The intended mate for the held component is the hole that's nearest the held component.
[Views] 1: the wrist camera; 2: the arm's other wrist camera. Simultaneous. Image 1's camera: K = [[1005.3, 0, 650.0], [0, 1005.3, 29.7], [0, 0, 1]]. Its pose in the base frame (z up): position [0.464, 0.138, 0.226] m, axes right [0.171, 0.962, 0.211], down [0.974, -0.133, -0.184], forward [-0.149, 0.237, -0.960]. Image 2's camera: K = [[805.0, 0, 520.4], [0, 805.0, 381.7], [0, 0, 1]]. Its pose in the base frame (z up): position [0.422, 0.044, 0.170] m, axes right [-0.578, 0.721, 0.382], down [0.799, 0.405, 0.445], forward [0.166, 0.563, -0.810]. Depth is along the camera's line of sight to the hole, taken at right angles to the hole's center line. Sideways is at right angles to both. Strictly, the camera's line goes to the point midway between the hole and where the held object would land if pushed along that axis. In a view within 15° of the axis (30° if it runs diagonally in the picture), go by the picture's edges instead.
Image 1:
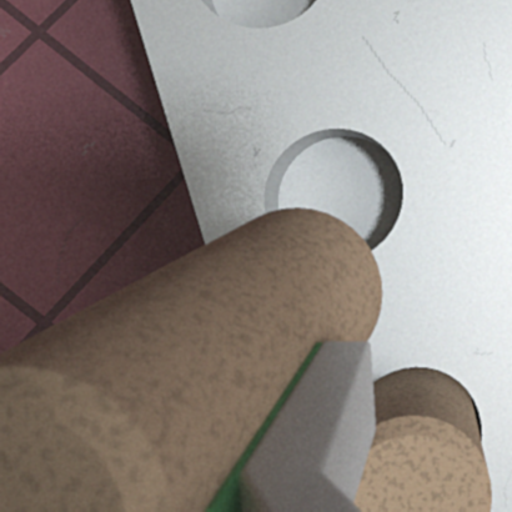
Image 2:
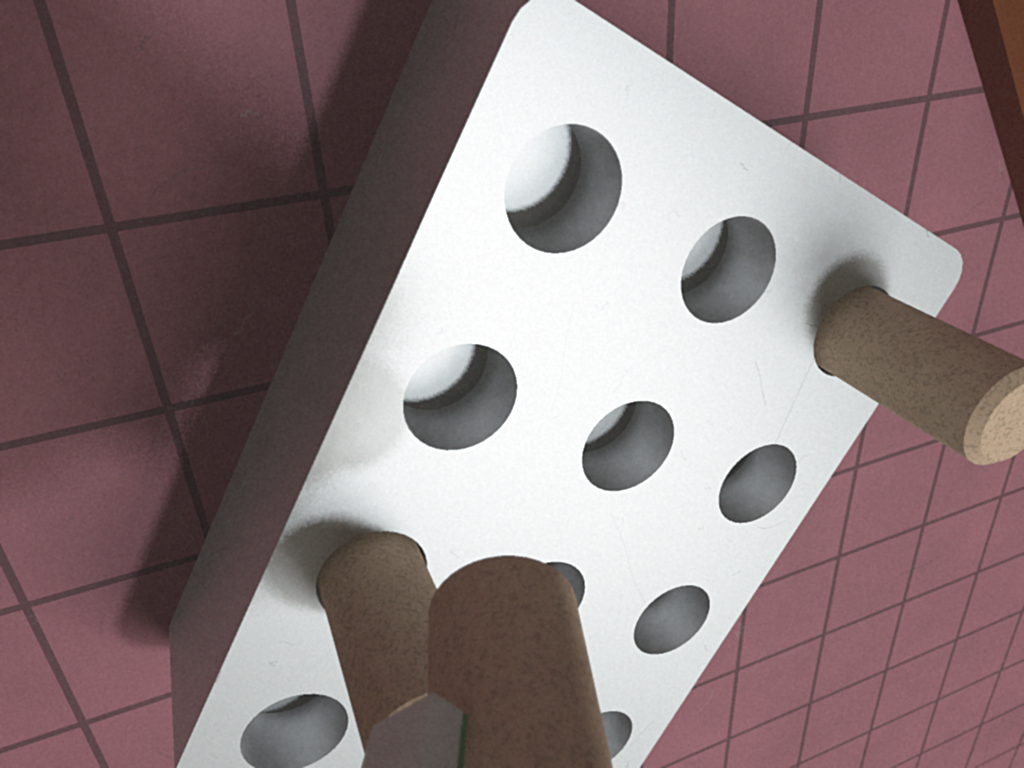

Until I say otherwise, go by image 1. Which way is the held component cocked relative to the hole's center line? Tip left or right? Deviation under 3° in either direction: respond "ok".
Right
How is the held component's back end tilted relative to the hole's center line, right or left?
Left
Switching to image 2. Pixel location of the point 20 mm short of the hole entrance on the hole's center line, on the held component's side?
(500, 453)
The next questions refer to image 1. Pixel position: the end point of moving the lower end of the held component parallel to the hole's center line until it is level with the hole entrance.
(334, 271)
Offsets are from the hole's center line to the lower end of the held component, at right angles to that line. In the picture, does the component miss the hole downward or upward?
It misses downward in the picture.
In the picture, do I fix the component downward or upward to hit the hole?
Fix it upward in the picture.
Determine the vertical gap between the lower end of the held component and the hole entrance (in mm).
44.4
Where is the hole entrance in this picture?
(334, 195)
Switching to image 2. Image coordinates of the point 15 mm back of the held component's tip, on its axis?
(510, 685)
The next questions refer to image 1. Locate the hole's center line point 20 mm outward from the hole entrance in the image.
(322, 191)
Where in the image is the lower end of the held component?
(302, 288)
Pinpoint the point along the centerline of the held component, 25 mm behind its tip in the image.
(217, 356)
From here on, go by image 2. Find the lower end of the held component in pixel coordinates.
(502, 603)
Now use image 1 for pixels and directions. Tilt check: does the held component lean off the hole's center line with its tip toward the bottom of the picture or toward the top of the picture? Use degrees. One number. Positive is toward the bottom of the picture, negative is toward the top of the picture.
-12
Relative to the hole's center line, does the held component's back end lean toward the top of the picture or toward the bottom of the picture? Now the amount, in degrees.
12° down
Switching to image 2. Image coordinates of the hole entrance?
(461, 398)
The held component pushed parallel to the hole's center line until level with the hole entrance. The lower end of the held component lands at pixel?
(417, 448)
